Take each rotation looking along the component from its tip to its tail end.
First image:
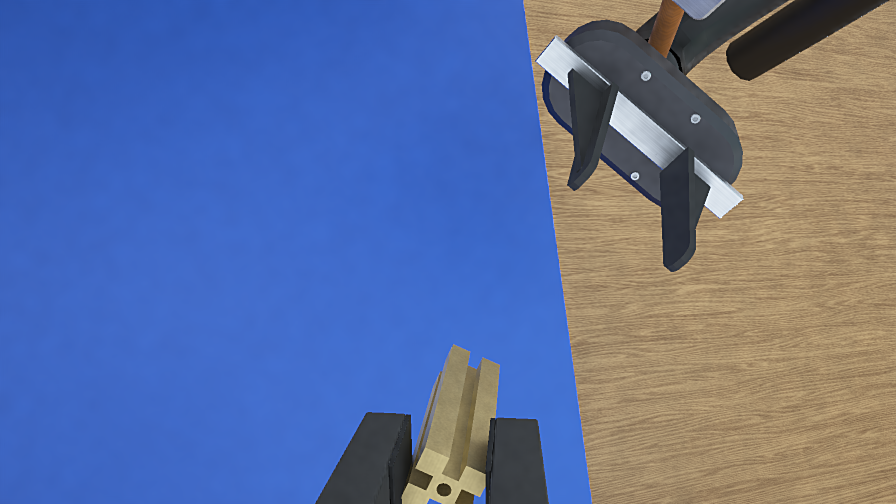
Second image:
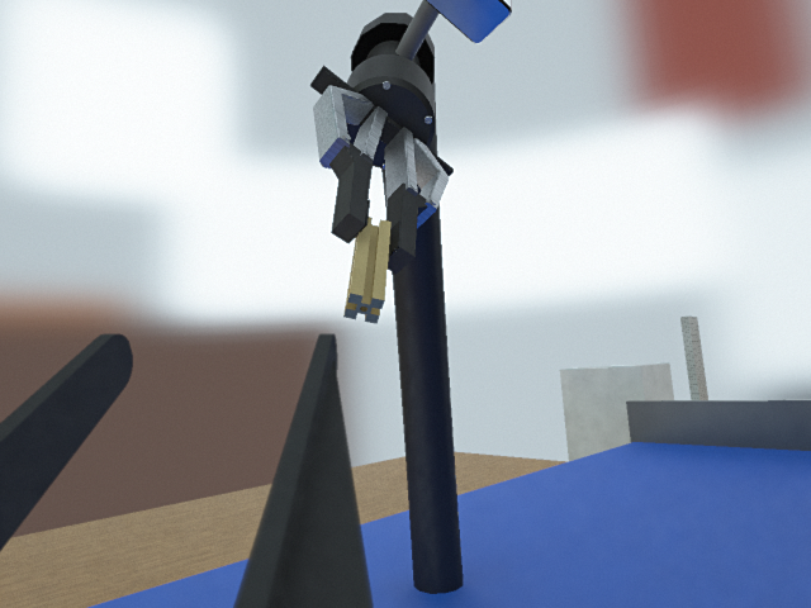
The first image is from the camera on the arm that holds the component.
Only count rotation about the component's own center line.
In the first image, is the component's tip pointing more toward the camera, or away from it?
Away
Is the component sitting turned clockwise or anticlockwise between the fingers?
Anticlockwise
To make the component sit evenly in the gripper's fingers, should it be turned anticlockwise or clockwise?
Clockwise
